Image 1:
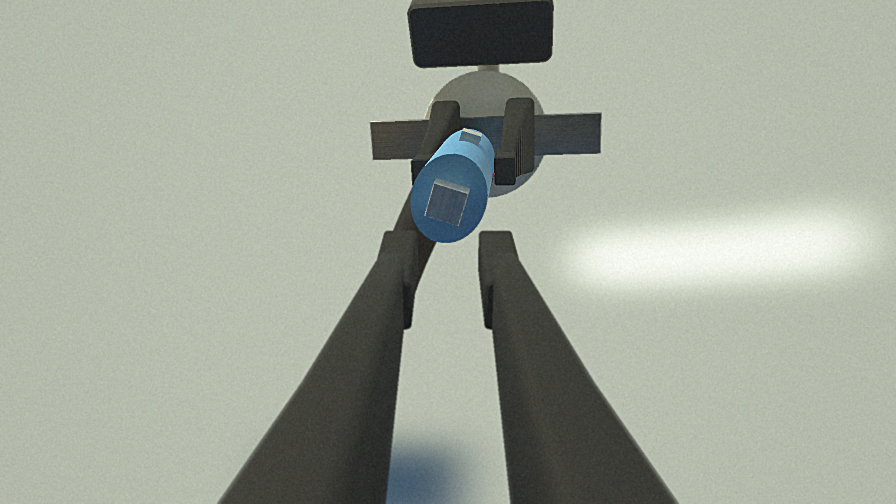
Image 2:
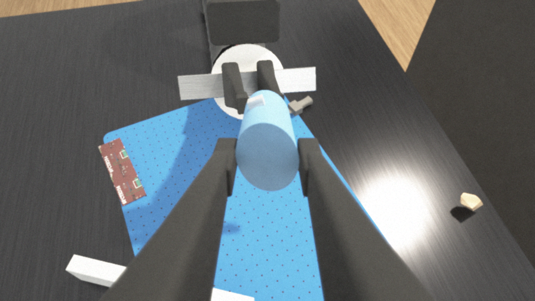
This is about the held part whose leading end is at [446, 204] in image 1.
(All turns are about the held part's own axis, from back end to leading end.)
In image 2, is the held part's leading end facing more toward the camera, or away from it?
Away

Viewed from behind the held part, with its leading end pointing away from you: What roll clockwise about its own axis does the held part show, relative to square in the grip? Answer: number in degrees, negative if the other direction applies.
-19
